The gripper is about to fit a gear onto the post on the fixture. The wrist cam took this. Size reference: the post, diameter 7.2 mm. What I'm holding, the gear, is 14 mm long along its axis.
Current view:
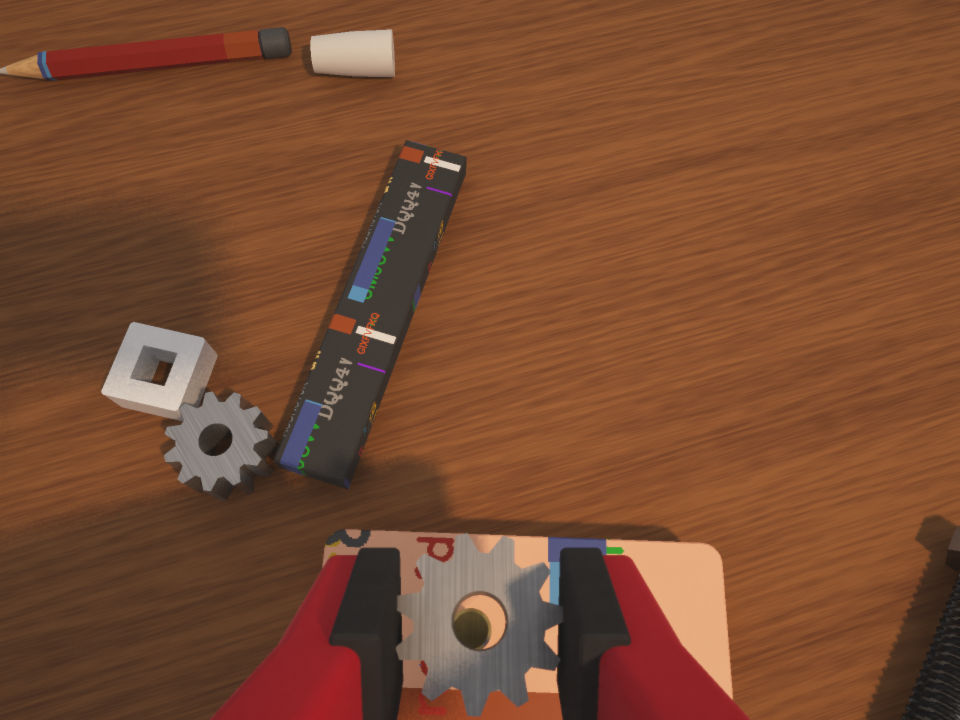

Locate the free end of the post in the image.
(470, 630)

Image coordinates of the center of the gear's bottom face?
(479, 621)

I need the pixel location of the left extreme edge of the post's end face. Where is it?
(452, 630)

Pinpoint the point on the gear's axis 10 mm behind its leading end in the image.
(479, 621)

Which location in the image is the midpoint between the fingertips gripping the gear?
(480, 616)

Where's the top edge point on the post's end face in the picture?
(470, 611)

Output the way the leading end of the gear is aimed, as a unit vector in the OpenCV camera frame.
[0.00, 0.34, 0.94]

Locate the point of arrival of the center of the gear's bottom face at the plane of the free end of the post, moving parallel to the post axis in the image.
(479, 622)

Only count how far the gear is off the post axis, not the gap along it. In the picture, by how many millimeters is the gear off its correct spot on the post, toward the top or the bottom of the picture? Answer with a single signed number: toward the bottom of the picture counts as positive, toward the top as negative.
-1.3 mm

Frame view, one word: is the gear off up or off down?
up

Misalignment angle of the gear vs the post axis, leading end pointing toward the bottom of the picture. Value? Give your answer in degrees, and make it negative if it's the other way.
0

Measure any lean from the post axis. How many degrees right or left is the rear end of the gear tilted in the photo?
2° left.

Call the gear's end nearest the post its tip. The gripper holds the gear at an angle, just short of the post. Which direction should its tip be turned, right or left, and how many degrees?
Left, 2 degrees
